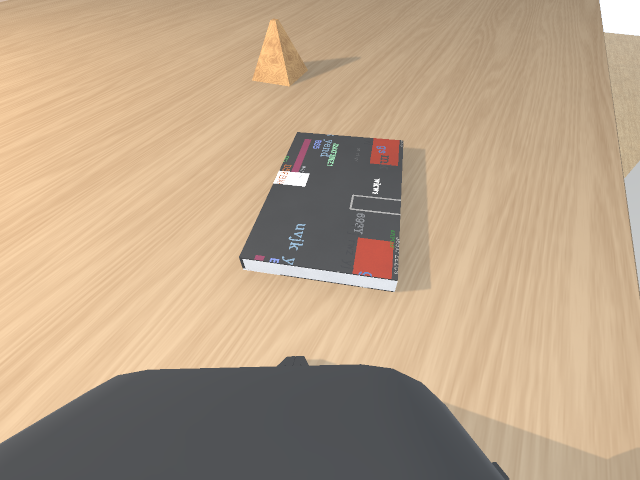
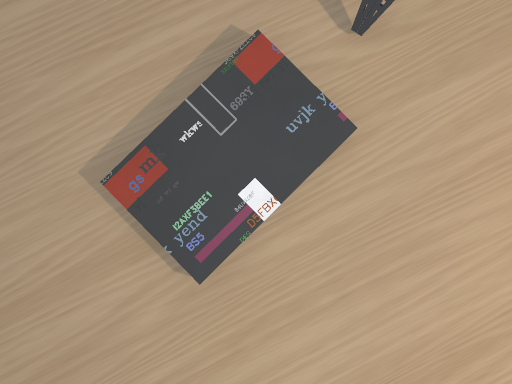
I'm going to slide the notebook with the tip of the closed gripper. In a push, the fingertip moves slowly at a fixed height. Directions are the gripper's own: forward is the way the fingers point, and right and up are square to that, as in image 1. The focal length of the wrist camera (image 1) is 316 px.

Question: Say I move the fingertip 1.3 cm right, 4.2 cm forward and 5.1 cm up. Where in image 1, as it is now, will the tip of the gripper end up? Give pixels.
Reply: (319, 255)

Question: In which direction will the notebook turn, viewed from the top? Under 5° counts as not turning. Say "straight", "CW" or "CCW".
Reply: straight

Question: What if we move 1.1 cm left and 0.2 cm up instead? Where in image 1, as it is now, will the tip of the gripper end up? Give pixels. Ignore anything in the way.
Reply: (272, 356)
